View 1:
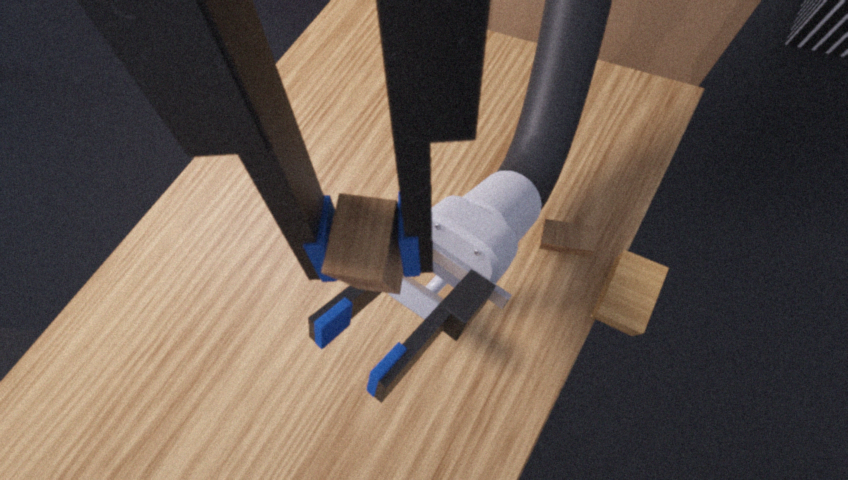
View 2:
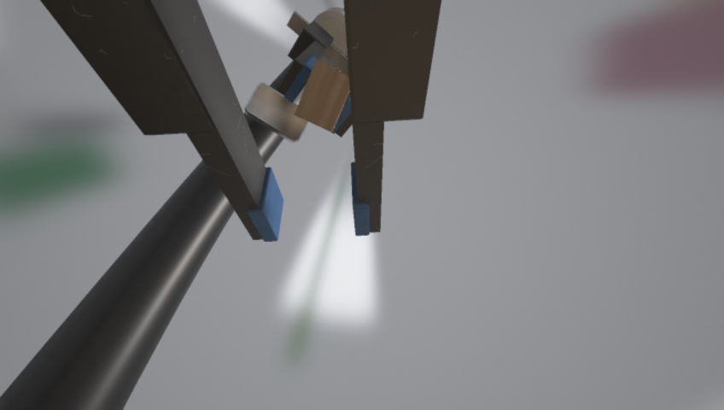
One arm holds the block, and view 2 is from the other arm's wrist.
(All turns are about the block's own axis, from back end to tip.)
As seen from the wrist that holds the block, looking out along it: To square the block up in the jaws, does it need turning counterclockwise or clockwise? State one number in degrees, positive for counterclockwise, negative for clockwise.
12
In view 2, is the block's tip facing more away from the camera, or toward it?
toward
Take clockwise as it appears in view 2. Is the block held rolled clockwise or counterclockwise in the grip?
counterclockwise
